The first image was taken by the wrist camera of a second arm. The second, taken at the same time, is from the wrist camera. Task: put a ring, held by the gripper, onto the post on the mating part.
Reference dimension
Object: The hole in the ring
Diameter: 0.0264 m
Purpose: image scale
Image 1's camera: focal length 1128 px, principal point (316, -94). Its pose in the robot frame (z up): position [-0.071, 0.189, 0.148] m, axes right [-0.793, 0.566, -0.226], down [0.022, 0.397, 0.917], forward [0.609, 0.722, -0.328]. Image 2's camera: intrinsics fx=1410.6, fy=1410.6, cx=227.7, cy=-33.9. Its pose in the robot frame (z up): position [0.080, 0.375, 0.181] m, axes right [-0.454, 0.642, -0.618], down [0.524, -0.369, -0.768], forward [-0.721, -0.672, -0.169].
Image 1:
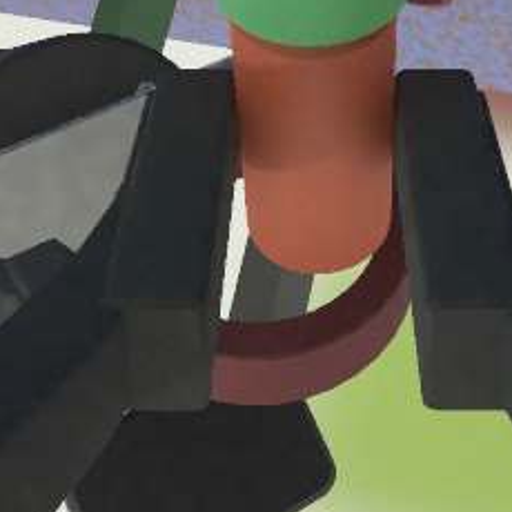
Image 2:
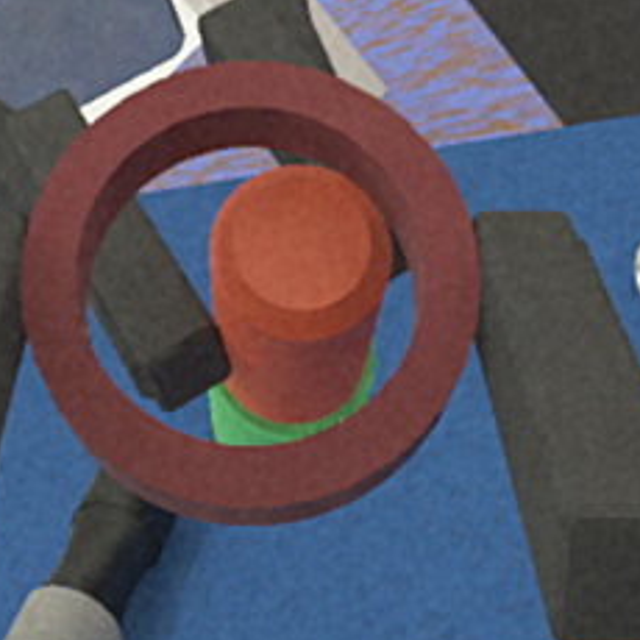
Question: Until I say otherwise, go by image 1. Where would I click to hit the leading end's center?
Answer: (261, 217)

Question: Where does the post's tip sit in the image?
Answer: (319, 224)

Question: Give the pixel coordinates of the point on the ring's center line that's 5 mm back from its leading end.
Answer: (263, 246)

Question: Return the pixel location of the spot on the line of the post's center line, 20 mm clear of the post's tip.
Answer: (322, 332)

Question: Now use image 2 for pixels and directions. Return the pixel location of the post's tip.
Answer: (301, 242)

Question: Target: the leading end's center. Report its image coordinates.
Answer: (250, 299)

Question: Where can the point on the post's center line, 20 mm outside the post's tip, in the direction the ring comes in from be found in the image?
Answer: (310, 147)

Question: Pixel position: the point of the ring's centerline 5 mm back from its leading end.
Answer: (250, 279)

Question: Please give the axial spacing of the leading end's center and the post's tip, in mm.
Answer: 1.9 mm

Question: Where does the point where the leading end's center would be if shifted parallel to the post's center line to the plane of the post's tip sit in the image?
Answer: (250, 306)

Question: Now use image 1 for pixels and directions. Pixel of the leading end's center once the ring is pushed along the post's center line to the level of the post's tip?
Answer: (260, 207)

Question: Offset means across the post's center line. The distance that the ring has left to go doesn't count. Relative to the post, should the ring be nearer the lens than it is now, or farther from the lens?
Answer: Nearer

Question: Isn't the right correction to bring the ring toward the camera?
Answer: Yes

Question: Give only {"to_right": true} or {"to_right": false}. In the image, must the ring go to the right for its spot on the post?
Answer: {"to_right": true}

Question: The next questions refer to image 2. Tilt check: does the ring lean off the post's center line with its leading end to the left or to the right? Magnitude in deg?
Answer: Right, 1°
